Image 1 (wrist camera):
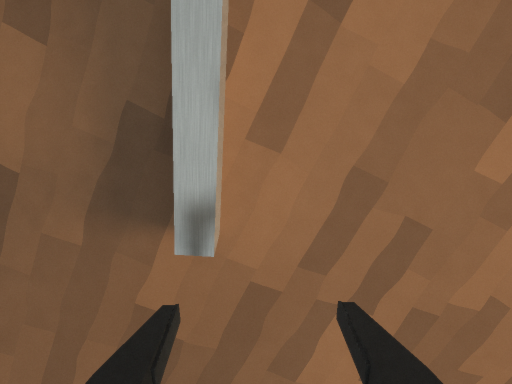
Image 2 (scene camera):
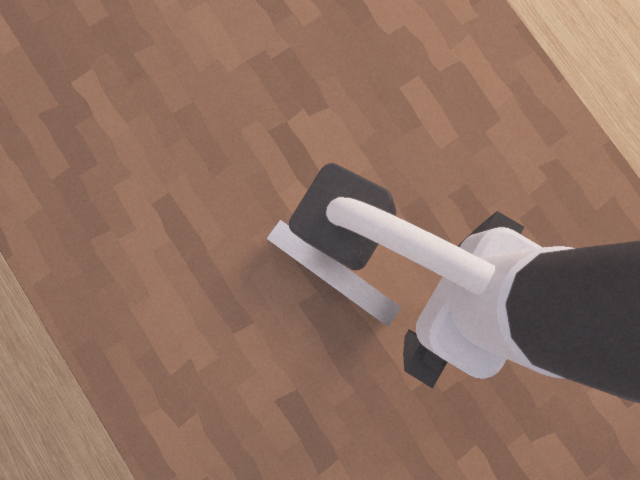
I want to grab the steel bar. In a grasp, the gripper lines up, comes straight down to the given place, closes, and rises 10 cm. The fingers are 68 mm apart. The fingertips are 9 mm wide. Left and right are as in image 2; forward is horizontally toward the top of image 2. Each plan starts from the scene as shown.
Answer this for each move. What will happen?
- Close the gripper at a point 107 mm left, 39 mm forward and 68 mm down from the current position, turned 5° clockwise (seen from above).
A finger hits the table on the way in.
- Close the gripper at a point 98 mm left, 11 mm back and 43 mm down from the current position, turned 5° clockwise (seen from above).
A finger hits the steel bar on the way in.
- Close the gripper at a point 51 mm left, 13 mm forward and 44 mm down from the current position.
It's held firmly, and lifts cleanly.
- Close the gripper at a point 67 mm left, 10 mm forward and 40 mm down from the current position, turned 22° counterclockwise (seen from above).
It swings in the fingers, since they grip too far from its center of mass.
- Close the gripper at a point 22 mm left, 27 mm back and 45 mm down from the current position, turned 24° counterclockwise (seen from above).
A finger catches its edge, and pushes it aside.
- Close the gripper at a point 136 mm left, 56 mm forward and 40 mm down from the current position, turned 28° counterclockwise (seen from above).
A finger catches its edge, and pushes it aside.
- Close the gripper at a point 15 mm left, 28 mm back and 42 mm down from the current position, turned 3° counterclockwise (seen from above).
The fingers miss it, and close on air.
